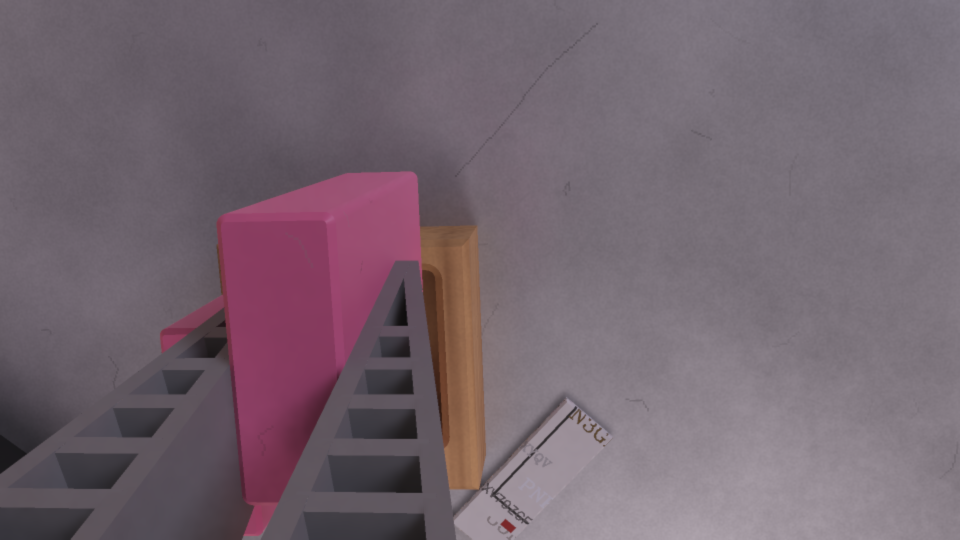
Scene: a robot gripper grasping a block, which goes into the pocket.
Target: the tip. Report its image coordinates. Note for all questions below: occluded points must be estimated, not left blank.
[385, 269]
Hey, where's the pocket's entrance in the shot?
[402, 360]
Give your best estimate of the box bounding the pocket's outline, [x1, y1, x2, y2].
[360, 271, 442, 444]
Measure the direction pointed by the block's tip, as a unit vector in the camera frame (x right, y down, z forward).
[0.09, -0.20, 0.98]
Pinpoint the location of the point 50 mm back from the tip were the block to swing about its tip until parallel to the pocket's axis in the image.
[320, 333]
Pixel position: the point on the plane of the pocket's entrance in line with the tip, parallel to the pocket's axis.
[398, 256]
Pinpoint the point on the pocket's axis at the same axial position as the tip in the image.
[388, 382]
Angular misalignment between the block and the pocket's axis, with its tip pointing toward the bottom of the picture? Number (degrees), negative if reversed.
0
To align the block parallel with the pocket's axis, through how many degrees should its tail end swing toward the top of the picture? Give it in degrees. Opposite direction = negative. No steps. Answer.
0
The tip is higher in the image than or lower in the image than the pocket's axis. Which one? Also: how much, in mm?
higher, 25.5 mm
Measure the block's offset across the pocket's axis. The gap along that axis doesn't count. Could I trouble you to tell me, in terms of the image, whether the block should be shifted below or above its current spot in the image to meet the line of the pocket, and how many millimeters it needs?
Below, 25.5 mm
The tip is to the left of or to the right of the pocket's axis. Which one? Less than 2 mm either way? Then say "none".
none
